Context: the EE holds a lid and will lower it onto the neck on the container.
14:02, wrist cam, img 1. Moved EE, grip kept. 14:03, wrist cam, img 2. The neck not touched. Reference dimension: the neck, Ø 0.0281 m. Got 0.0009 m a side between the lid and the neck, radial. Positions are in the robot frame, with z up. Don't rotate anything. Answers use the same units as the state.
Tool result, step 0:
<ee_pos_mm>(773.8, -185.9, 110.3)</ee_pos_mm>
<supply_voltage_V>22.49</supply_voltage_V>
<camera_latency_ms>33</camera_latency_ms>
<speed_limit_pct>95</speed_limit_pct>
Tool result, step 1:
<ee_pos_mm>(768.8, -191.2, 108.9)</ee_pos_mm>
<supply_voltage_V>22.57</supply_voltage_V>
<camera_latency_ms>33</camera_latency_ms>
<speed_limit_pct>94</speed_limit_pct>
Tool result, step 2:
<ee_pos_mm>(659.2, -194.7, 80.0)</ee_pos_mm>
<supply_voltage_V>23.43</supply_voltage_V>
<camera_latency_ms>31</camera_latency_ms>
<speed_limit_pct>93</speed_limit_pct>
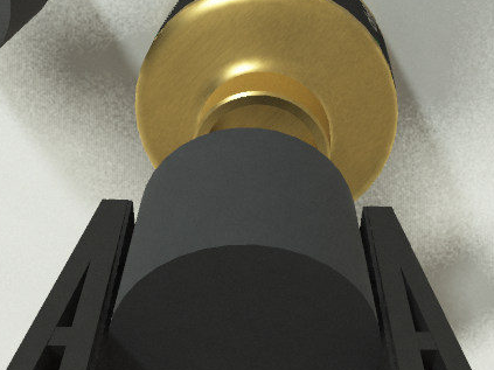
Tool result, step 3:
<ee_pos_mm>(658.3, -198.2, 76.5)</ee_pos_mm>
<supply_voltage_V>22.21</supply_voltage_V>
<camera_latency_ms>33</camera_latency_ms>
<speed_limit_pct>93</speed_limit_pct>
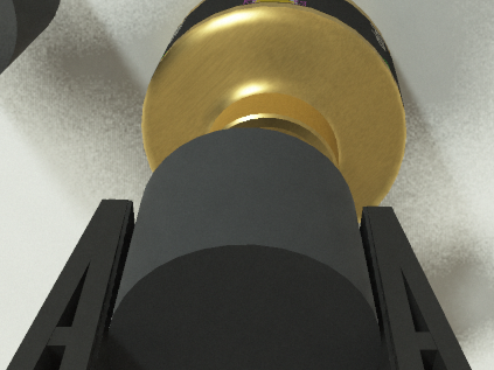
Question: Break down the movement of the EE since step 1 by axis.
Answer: (-110.5, -7.0, -32.4)
